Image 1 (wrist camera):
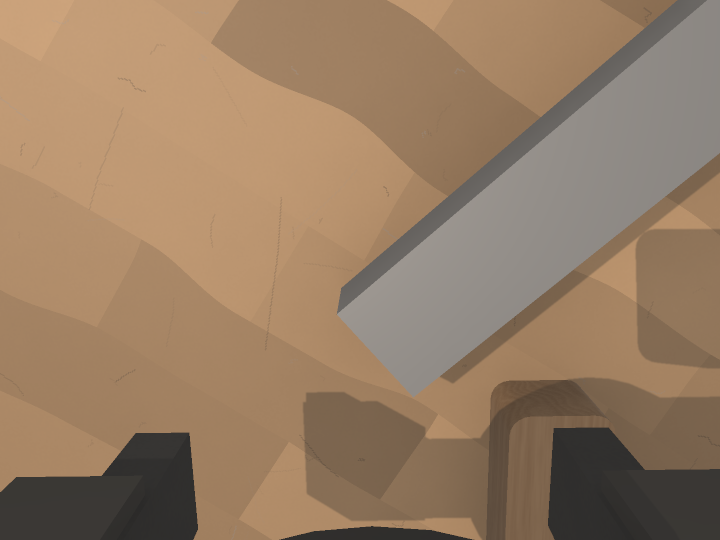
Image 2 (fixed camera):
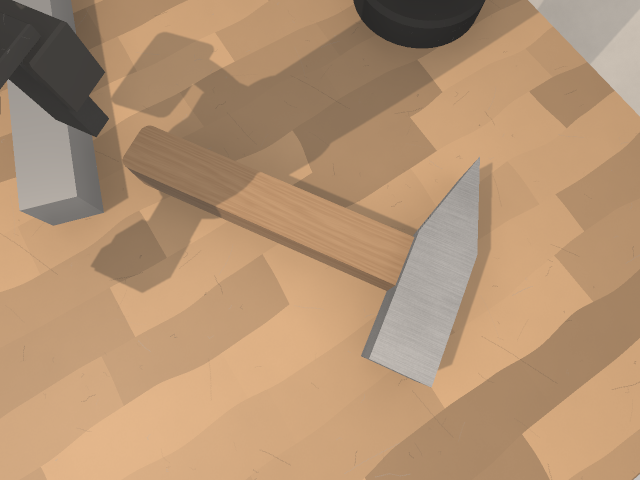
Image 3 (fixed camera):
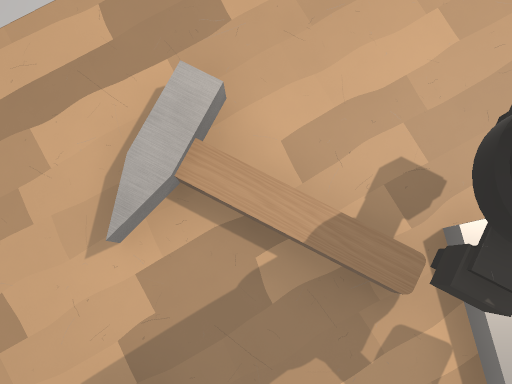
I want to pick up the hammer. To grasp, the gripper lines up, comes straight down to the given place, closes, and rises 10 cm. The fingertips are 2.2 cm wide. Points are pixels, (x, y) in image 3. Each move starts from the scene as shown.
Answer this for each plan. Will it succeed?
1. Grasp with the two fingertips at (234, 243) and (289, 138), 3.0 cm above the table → No
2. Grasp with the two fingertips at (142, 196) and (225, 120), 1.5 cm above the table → No
